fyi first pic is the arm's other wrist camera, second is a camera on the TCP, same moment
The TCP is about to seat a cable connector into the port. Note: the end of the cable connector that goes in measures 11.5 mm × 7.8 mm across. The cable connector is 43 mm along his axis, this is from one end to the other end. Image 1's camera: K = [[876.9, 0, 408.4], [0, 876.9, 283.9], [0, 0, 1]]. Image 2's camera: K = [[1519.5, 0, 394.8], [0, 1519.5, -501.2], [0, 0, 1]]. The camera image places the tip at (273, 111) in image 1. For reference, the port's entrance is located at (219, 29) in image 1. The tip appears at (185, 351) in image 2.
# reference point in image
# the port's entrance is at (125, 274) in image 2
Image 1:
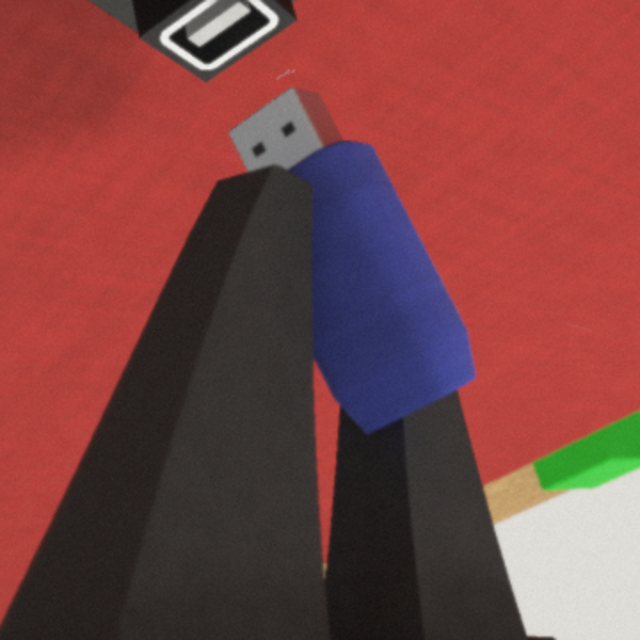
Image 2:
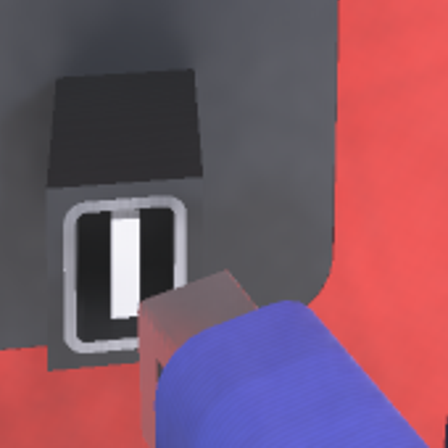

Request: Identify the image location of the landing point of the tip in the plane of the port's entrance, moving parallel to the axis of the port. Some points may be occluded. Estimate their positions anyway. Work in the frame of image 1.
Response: (254, 37)
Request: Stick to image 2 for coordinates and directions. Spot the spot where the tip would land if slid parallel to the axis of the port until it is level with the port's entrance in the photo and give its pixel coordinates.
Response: (179, 245)
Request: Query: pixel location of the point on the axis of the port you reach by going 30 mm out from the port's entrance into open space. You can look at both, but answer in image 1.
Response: (263, 212)
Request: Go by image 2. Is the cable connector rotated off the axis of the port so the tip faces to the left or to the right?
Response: left
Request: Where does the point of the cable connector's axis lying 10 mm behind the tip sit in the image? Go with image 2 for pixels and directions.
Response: (241, 432)
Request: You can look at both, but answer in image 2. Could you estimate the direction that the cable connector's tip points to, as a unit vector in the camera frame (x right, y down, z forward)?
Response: [-0.52, -0.10, 0.85]
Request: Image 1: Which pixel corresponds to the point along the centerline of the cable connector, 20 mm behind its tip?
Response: (340, 244)
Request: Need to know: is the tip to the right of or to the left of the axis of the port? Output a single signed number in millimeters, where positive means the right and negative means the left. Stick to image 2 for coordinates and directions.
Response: +4.7
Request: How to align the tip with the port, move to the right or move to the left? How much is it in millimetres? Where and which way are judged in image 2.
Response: 4.7 mm left
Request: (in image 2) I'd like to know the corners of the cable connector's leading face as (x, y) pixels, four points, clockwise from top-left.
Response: (136, 300), (229, 266), (232, 400), (140, 439)
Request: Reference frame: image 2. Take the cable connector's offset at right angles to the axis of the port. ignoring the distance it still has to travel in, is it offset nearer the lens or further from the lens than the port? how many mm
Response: nearer the lens, 2.1 mm
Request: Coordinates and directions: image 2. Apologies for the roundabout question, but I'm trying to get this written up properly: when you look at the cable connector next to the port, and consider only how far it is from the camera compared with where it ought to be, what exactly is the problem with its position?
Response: It's too close to the camera
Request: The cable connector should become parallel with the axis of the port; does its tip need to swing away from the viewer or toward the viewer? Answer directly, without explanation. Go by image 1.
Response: away
